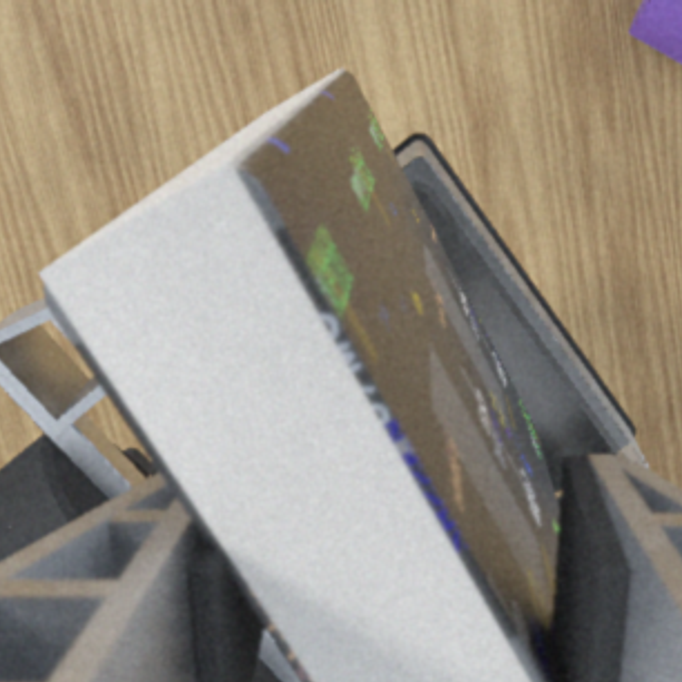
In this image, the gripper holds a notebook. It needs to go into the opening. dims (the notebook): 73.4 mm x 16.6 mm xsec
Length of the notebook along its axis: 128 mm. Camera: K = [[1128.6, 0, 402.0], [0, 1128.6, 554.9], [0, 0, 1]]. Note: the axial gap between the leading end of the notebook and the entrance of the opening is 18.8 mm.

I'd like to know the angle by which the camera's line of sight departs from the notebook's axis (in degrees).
12°
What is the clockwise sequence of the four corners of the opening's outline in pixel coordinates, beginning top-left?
[344, 241], [418, 183], [631, 477], [561, 524]
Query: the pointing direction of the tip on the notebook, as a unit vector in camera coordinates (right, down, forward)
[0.01, -0.44, 0.90]
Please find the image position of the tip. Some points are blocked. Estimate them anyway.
[409, 285]
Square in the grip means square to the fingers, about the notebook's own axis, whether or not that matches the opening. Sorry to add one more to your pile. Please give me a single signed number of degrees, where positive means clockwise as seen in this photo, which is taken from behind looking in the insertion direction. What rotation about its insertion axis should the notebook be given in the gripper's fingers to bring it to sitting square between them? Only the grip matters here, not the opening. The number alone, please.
29
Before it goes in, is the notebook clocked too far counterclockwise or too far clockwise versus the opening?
clockwise
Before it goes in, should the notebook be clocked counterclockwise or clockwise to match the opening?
counterclockwise
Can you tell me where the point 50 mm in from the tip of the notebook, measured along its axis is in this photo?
[408, 365]
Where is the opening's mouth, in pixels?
[494, 365]
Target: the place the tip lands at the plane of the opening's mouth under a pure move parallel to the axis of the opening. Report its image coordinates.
[409, 264]
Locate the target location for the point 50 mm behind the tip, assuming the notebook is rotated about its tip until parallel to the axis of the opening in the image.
[410, 364]
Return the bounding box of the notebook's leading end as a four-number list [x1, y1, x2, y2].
[262, 64, 540, 475]
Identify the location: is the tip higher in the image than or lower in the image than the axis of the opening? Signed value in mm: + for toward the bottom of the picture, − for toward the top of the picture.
-19.9
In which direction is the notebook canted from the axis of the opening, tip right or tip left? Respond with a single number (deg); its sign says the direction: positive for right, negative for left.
0
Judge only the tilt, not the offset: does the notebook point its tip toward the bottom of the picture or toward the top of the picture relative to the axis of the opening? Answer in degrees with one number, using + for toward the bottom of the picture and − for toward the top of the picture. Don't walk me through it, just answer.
0
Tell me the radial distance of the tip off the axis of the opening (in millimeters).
26.3 mm
